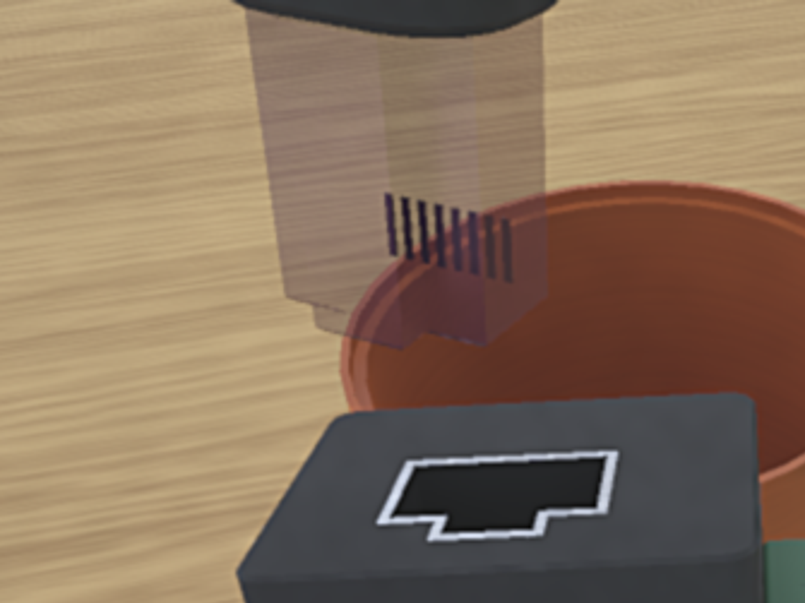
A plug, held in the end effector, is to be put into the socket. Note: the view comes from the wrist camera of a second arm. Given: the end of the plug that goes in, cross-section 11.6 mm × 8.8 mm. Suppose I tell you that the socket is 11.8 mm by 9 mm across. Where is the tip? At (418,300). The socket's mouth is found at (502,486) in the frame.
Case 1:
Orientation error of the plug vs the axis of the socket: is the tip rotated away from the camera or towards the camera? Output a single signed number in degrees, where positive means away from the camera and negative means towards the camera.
7

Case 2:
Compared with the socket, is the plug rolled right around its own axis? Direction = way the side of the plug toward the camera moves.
No

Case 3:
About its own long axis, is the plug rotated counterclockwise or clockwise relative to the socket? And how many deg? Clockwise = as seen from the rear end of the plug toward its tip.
Clockwise, 20°

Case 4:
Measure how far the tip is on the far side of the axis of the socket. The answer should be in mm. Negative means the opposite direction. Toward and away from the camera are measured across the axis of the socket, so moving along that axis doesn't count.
-1.8

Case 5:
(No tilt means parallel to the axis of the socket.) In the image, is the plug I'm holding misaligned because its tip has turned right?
No

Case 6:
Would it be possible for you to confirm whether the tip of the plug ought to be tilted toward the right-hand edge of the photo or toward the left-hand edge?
It ought to be tilted toward the right-hand edge.

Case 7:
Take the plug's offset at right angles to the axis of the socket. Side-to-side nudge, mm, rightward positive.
2.7 mm

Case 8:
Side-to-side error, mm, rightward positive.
-2.7 mm
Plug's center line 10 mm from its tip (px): (403,106)
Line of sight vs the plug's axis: 65°
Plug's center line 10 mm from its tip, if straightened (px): (381,101)
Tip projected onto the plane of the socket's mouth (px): (457,507)
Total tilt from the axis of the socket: 9°
